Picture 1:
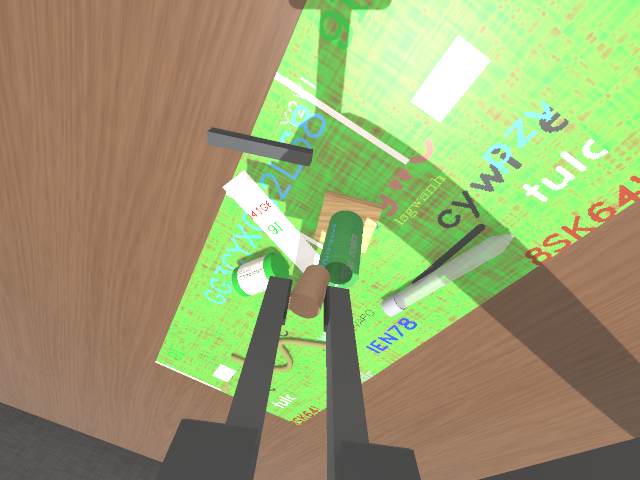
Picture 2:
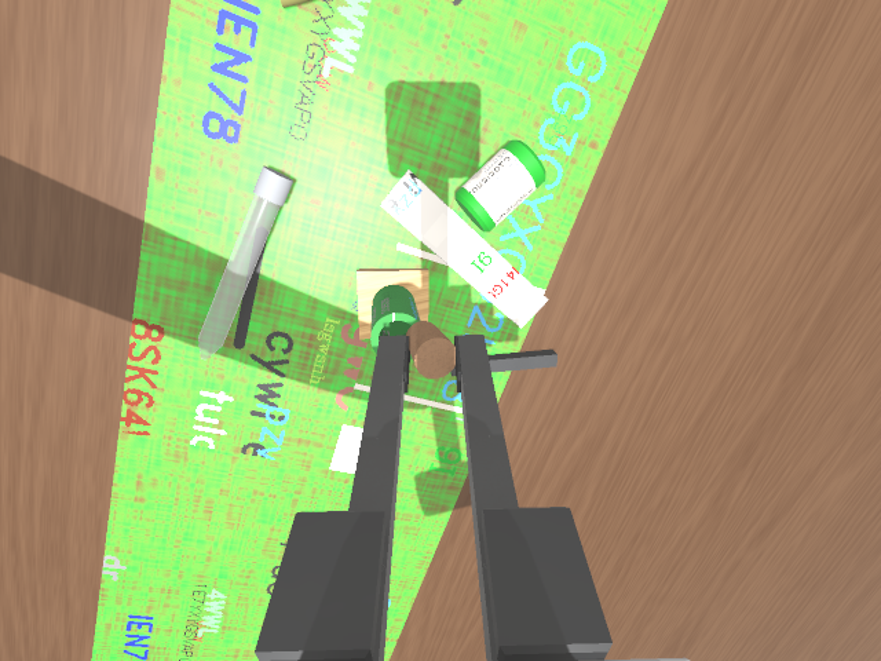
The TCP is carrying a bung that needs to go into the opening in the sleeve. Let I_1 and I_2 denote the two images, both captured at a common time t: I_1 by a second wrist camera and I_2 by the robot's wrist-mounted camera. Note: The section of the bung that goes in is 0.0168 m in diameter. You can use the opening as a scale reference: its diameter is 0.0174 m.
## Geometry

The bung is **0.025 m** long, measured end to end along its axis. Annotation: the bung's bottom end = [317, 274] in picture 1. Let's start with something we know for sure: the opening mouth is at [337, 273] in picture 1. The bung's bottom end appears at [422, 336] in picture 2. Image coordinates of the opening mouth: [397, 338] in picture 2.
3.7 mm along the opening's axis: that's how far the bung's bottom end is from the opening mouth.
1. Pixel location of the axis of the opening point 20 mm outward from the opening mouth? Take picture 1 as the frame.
[332, 298]
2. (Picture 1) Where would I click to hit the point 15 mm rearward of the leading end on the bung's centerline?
[309, 292]
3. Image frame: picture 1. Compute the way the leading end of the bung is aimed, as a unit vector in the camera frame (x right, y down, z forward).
[0.29, -0.55, 0.79]
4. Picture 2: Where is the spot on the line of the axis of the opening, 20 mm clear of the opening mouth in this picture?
[399, 356]
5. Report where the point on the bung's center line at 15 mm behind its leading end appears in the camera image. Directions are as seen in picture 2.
[430, 349]
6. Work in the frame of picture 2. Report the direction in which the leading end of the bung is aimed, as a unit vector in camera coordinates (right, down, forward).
[-0.26, -0.33, 0.91]
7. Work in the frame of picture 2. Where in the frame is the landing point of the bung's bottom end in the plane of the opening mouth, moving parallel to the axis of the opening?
[421, 334]
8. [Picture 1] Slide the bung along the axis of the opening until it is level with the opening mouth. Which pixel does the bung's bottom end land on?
[318, 270]
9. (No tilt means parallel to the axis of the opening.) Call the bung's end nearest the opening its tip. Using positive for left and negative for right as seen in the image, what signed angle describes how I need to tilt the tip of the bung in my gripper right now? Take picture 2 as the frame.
-7°
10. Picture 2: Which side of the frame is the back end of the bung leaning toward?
Right
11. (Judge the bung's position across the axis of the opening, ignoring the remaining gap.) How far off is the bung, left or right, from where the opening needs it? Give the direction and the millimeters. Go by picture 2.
11.2 mm right
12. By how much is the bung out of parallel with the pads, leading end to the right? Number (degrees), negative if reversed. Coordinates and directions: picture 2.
-14
